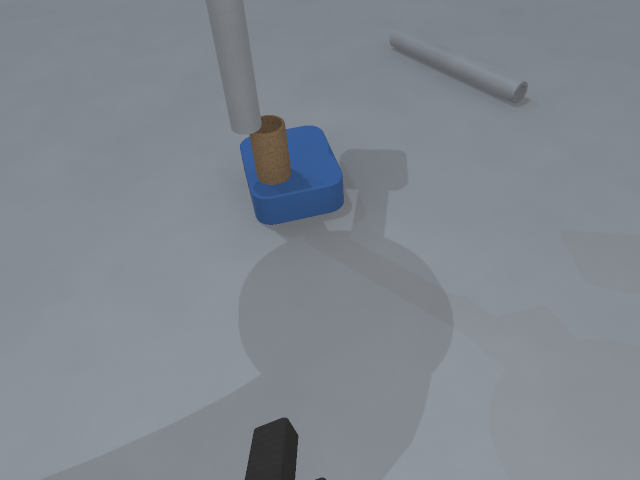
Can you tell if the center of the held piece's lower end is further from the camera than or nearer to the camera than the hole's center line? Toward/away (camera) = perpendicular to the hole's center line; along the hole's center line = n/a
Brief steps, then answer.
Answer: Bottom at [246, 125], hole at [266, 124]
Gap along the axis ≈ 2.0 mm
Pushed straight in, it lands at [246, 128]
Its miss has a component of 1.6 px nearer to the camera
Scale that way ≈ 1.05 px/mm
Offset = 1.6 / 1.05 = 1.5 mm
So: Nearer

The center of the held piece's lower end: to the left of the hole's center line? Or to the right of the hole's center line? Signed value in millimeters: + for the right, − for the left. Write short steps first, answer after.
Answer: Bottom at [246, 125], hole at [266, 124]
Gap along the axis ≈ 2.0 mm
Pushed straight in, it lands at [246, 128]
Its miss has a component of 19.9 px to the left
Scale that way ≈ 1.99 px/mm
Offset = 19.9 / 1.99 = 10.0 mm
So: -10.0

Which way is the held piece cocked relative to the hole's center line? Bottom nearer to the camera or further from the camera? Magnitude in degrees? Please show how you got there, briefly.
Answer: If it were straight, the held piece would be seen about 59° from end-on
It's seen about 55° from end-on
Its top leans 59 - 55 = 4° nearer to the camera, so its bottom points further from the camera
So: 4° further

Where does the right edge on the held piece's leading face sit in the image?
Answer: [261, 123]

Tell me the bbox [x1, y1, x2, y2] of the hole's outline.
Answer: [250, 115, 281, 132]

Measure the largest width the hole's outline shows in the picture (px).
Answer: 32

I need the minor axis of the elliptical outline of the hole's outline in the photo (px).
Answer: 17

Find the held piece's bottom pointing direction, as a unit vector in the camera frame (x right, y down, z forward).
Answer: [0.03, 0.68, 0.73]

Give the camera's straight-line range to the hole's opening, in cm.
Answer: 28.4 cm
